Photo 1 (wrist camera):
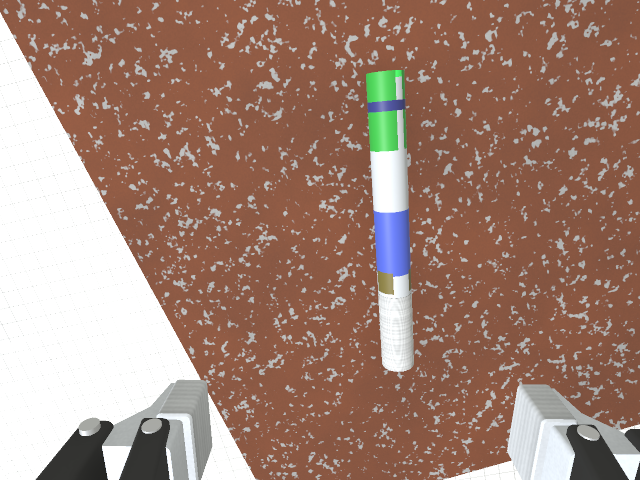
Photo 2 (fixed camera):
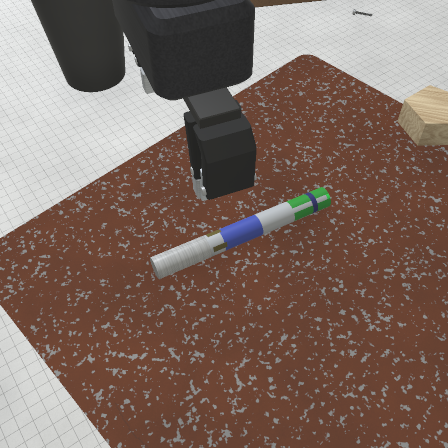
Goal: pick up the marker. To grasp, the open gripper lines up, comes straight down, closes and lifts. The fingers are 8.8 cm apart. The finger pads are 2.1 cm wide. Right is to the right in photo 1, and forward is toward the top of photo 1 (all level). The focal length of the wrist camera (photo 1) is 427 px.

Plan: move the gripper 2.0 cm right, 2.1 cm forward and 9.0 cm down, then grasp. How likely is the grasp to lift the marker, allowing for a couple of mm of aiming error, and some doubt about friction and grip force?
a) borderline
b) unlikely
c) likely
c

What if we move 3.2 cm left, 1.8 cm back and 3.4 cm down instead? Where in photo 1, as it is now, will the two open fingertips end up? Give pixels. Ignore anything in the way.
(152, 393) and (382, 396)

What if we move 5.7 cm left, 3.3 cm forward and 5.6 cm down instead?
(98, 247) and (319, 249)

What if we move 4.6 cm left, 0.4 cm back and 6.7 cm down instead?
(148, 317) and (344, 319)

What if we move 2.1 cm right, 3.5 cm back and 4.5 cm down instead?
(294, 410) and (506, 413)

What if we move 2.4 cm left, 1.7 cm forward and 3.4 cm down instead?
(166, 310) and (411, 312)
